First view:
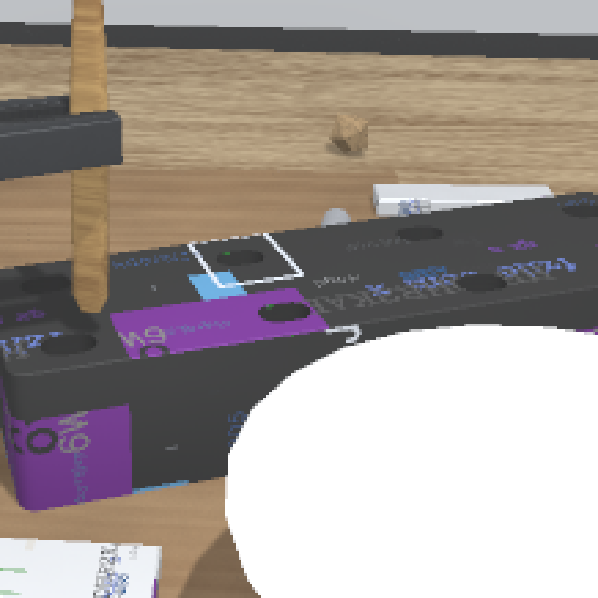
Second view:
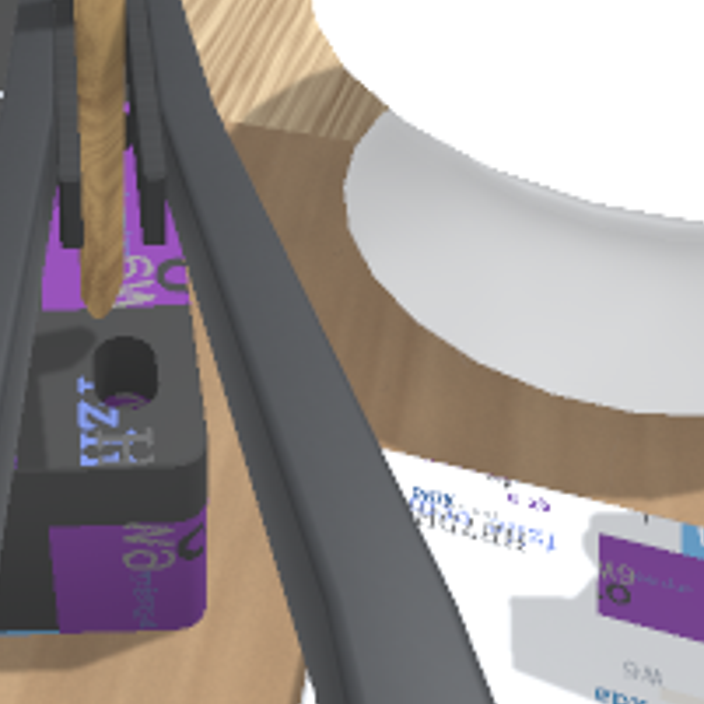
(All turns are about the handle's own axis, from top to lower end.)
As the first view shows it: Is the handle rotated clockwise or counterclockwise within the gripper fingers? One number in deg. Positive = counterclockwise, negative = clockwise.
-30.2
